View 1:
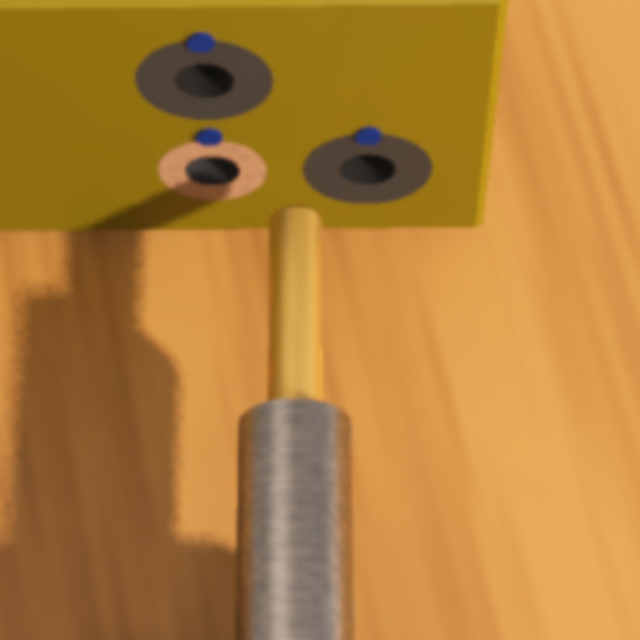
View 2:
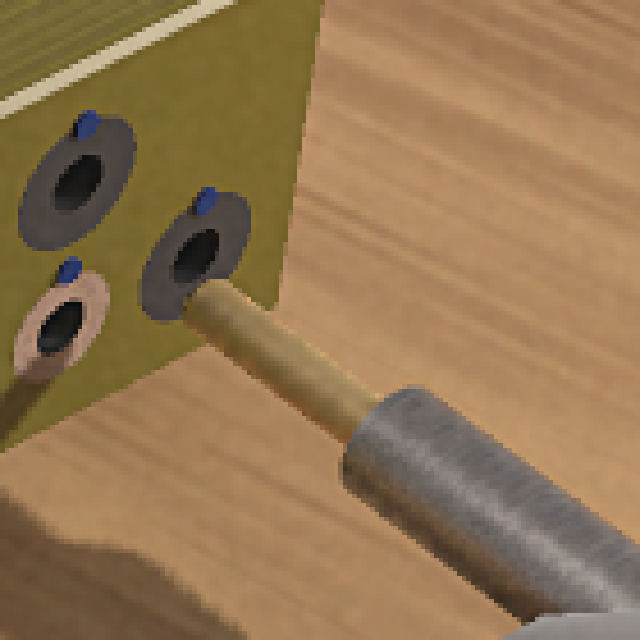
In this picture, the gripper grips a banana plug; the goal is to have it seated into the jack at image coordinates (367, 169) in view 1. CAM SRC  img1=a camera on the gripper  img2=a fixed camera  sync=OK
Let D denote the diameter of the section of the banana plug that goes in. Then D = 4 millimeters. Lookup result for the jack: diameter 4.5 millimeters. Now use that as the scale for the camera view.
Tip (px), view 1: (294, 213)
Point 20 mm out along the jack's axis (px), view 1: (371, 393)
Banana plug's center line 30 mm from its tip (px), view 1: (294, 577)
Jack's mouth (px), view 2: (195, 256)
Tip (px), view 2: (199, 298)
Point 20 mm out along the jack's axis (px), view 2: (400, 409)
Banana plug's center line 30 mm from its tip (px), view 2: (518, 538)
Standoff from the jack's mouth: 6.1 mm
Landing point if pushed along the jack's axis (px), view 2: (138, 253)
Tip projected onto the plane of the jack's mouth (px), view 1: (294, 147)
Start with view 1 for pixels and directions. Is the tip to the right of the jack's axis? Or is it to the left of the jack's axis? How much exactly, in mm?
Left, 5.7 mm
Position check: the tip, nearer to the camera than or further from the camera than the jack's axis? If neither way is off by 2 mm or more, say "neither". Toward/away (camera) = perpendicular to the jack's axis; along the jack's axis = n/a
Nearer
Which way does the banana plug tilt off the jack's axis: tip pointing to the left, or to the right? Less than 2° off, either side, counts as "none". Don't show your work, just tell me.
none
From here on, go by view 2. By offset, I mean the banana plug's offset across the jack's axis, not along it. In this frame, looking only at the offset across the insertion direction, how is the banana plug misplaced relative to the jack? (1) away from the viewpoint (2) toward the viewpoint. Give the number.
2
